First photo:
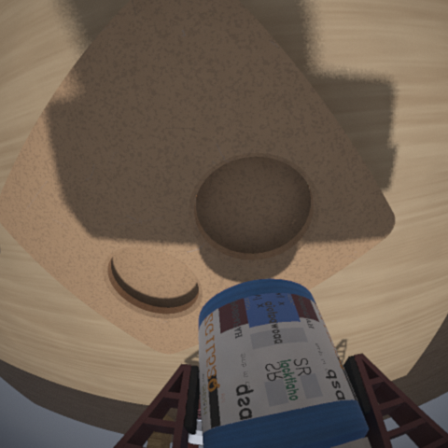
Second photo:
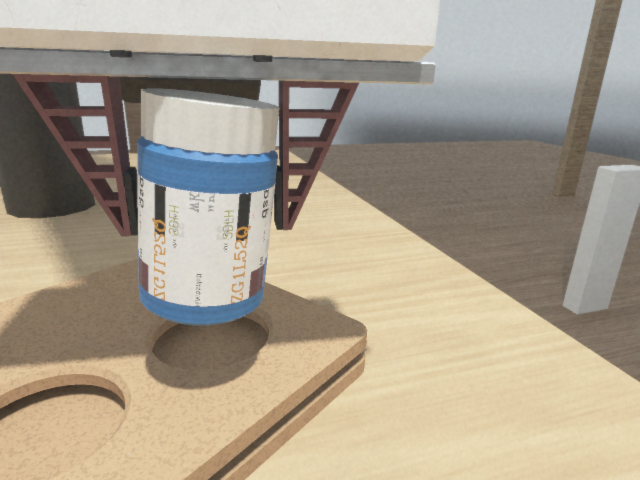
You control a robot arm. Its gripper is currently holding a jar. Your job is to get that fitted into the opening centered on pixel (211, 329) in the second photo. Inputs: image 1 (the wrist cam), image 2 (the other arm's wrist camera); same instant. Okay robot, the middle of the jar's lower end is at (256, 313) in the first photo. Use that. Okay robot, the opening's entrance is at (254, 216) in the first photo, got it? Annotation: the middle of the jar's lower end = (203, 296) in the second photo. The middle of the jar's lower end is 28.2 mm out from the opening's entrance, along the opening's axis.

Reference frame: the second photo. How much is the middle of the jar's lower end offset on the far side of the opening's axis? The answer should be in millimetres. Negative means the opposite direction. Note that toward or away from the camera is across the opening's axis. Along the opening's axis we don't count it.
-23.3
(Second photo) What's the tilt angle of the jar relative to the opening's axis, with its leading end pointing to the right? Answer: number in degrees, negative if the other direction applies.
-6
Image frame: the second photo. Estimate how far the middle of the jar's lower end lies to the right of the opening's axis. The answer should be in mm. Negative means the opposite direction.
-2.0
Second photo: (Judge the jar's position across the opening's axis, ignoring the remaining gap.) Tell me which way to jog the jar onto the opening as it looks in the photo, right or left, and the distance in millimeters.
Right, 2.0 millimeters
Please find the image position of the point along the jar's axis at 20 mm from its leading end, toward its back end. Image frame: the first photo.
(267, 362)
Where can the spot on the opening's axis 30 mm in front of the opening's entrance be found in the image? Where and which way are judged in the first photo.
(260, 270)
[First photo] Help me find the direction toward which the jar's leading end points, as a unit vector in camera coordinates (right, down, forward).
[-0.10, -0.37, 0.93]
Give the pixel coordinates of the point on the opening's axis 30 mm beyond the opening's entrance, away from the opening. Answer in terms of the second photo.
(206, 263)
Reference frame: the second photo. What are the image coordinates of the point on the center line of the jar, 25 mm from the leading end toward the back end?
(206, 227)
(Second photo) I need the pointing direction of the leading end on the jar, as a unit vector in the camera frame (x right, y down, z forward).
[-0.14, 0.93, 0.35]
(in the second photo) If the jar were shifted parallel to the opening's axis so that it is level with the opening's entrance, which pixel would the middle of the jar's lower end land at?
(208, 365)
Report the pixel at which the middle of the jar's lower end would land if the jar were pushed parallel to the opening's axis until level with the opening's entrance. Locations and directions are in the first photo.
(253, 262)
